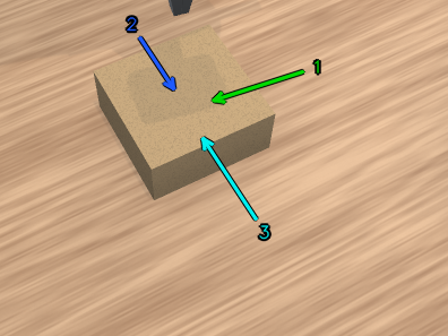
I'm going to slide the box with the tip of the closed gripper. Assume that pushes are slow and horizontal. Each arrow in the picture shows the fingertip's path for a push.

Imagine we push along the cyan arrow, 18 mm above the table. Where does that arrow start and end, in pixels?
From (255, 218) to (203, 139)

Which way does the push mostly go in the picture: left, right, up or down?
up

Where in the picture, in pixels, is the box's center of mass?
(182, 109)

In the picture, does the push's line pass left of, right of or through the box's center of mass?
Through it

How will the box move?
It slides along with almost no turn.
